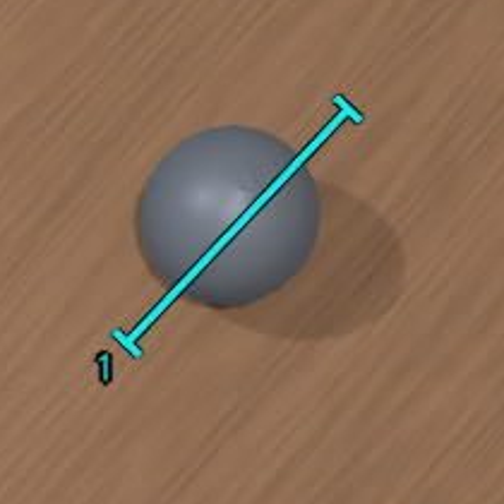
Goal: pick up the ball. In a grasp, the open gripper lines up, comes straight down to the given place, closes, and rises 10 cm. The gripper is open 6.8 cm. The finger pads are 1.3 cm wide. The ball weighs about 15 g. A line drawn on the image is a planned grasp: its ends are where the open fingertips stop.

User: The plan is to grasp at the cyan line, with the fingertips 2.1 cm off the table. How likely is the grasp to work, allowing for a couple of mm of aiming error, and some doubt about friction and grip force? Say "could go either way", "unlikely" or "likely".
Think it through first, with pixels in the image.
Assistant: Open fingertips: (127, 343) and (348, 109)
Way in: clear.
The fingers overlap it by 1.5 cm from their tips.
Width at the pads: 3.4 cm
Once gripped, the pads press on it about 10° from head-on.
Weight: about 15 g
Center of mass: (229, 215), 0.3 cm horizontally from the middle of where it's gripped
The pads can hold that.
Answer: likely
